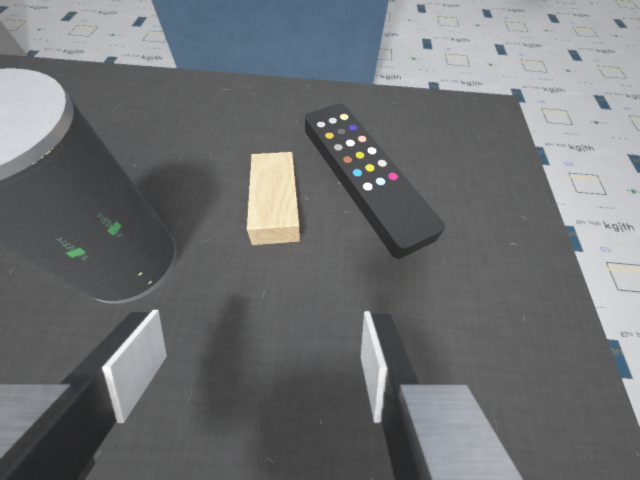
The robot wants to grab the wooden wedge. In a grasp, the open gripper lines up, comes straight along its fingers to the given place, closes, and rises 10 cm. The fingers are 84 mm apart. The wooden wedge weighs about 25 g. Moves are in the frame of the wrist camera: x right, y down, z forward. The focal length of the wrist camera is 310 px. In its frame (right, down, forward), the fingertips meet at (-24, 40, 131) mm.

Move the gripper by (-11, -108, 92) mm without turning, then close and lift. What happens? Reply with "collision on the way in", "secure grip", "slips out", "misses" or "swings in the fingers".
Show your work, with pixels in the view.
Open fingertips: (211, 143) and (329, 146)
Their height above the table: 47 mm
Way in: clear.
Between the pads: nothing. They close 28 mm to the side of it.
Answer: misses

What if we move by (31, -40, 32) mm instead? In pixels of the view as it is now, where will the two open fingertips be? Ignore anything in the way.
(253, 239) and (413, 241)

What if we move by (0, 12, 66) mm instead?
(215, 321) and (348, 322)

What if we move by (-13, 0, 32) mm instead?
(170, 314) and (330, 316)

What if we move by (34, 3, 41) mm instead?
(263, 315) and (413, 317)

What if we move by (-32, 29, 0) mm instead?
(86, 401) and (287, 401)

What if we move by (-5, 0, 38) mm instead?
(189, 312) and (343, 313)

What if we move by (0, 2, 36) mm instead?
(197, 317) and (353, 318)
